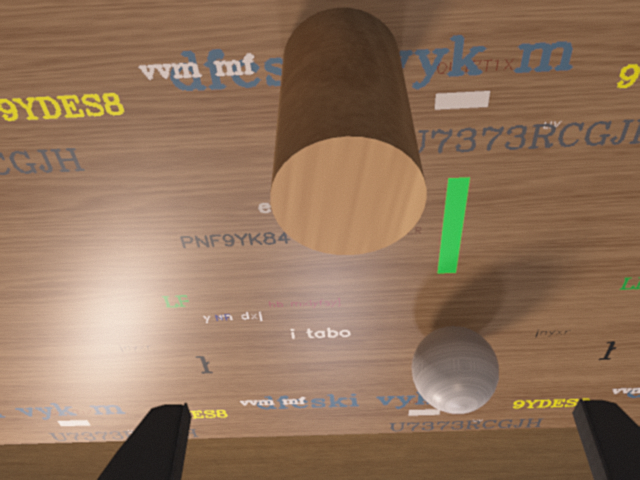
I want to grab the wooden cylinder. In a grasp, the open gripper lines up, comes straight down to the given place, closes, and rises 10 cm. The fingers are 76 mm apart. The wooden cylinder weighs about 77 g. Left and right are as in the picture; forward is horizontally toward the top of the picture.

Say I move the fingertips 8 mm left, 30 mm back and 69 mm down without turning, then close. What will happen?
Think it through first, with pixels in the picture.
Open fingertips: (212, 260) and (454, 257)
Their height above the table: 82 mm
Way in: clear.
Between the pads: nothing. They close 2 mm short of it.
Answer: The fingers miss it, and close on air.
